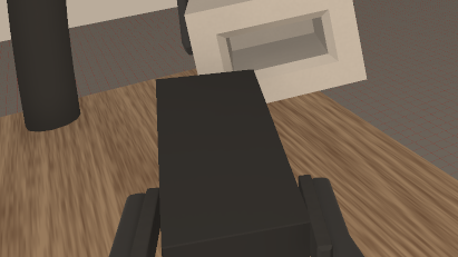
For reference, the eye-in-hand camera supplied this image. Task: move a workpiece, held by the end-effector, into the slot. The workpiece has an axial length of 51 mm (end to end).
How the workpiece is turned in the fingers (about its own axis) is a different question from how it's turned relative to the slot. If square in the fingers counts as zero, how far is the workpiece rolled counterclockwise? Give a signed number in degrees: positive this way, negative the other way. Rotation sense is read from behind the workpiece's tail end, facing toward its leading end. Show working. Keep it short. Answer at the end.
Across its leading end, its midline runs from (156, 94) to (253, 83)
Square in the fingers, that would run from (156, 95) to (253, 83)
So it's rolled about 1° clockwise
Final answer: -1
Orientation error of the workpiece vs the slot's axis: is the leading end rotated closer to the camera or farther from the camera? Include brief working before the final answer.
If it were straight, the workpiece would be seen about 20° from end-on
It's seen about 29° from end-on
Its tail end leans 29 - 20 = 9° farther from the camera, so its leading end points closer to the camera
Final answer: closer
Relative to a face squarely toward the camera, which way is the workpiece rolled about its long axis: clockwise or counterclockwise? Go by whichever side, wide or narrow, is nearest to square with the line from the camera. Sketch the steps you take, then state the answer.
Across its leading end, its midline runs from (156, 94) to (253, 83)
Square to the camera, that would run from (157, 100) to (252, 77)
So it's rolled about 8° clockwise
Final answer: clockwise
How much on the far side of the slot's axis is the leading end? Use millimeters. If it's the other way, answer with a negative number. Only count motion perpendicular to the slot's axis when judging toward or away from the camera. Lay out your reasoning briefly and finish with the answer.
Leading end at (206, 89), slot at (278, 48)
Gap along the axis ≈ 4.6 mm
Pushed straight in, it lands at (206, 82)
Its miss has a component of 23.9 px farther from the camera
Scale that way ≈ 4.02 px/mm
Offset = 23.9 / 4.02 = 5.9 mm
Final answer: +5.9
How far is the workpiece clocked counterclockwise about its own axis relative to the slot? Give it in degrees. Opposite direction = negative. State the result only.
-10
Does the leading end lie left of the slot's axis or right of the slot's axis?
left
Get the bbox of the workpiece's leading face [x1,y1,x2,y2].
[155, 68, 253, 110]
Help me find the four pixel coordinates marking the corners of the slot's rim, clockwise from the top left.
(225, 40), (322, 18), (329, 55), (234, 78)
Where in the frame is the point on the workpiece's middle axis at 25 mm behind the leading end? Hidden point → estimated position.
(218, 153)
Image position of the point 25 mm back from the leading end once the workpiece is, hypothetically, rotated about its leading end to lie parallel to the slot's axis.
(202, 135)
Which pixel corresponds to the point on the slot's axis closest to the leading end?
(280, 53)
